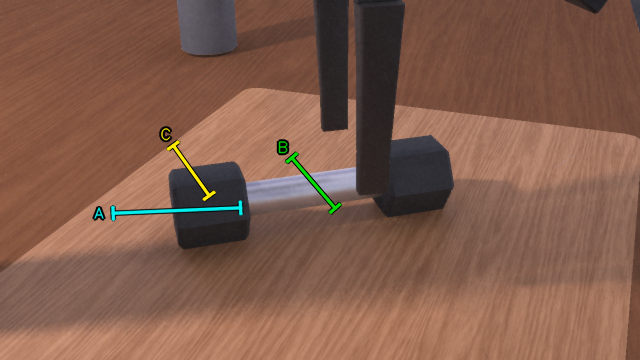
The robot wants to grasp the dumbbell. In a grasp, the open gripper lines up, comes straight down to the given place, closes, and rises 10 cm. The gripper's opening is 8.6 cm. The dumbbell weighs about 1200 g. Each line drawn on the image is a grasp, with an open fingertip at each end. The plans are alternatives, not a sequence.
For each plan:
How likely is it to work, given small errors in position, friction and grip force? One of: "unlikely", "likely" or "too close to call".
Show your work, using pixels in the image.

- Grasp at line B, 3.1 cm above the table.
Open fingertips: (291, 157) and (335, 208)
Way in: clear.
The fingers overlap it by 0.5 cm from their tips.
They meet a corner or a slope.
That's too steep for friction to hold.
Answer: unlikely

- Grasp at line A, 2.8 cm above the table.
Open fingertips: (113, 213) and (240, 207)
Way in: a finger hits the dumbbell at (241, 179).
Answer: unlikely
